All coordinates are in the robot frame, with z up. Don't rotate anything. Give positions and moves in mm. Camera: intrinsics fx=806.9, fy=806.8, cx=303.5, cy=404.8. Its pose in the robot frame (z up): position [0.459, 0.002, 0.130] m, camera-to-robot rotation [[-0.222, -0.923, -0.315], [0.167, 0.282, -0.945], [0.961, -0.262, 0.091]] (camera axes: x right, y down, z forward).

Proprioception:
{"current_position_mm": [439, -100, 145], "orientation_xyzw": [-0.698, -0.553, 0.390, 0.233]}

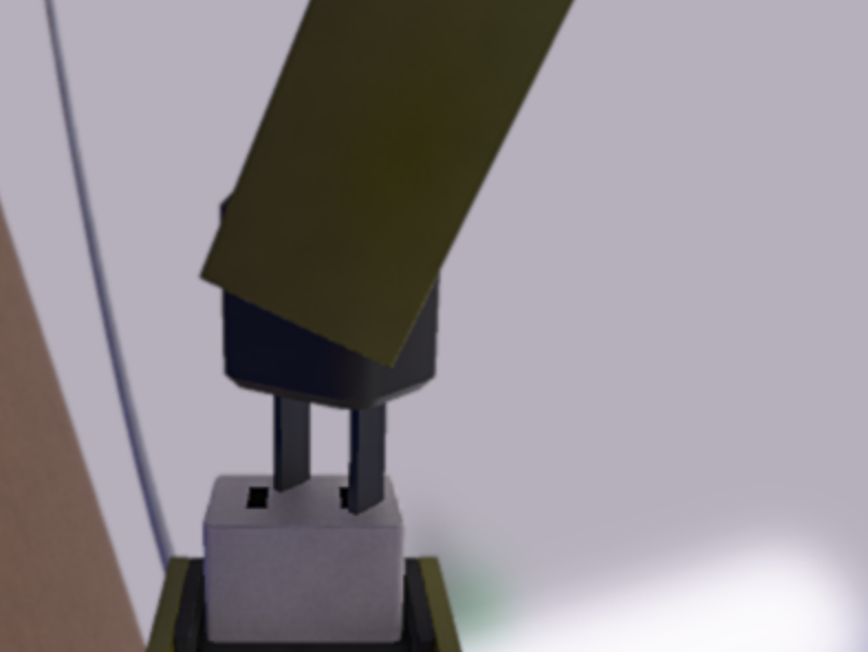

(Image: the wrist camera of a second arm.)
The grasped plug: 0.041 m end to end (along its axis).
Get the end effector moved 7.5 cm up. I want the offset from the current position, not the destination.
[0, 0, 75]

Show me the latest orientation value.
[-0.698, -0.553, 0.390, 0.233]

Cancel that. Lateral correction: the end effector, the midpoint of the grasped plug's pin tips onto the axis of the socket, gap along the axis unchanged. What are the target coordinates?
[440, -101, 142]
